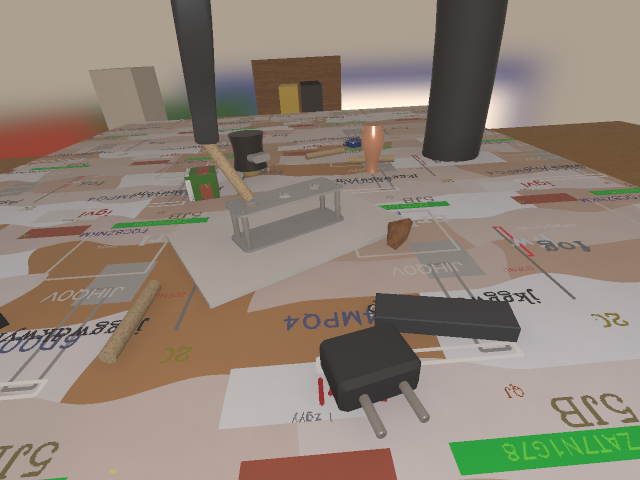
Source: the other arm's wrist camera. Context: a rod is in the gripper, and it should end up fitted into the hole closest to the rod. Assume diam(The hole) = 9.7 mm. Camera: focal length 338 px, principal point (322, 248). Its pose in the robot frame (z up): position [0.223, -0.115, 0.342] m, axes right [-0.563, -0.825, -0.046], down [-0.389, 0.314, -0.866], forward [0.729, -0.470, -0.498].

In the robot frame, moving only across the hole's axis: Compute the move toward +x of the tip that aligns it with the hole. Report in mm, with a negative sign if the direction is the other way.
-1.3

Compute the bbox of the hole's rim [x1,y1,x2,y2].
[244, 202, 256, 207]

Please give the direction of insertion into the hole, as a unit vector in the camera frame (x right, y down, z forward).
[0.05, 0.87, 0.50]

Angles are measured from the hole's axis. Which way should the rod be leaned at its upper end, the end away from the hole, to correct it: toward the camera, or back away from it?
Toward the camera

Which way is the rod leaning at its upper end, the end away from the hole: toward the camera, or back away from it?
Back away from it

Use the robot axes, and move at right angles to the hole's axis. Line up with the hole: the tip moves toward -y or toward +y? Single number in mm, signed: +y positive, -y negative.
0.8

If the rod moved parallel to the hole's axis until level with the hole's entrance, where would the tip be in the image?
(251, 203)

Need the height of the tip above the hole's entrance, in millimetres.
3.4

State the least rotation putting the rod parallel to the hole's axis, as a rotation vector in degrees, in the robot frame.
[20, -27, 0]

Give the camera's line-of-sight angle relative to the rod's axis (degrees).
89

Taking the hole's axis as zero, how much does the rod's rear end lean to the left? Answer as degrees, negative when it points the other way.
28

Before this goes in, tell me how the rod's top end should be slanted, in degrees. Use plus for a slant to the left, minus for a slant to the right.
-28°

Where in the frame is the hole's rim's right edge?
(256, 203)

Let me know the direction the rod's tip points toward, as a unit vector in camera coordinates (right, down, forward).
[0.56, 0.79, 0.24]

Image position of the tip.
(250, 199)

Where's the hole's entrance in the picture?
(250, 204)

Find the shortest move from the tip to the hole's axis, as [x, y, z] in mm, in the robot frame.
[-1.3, 0.8, 0.0]
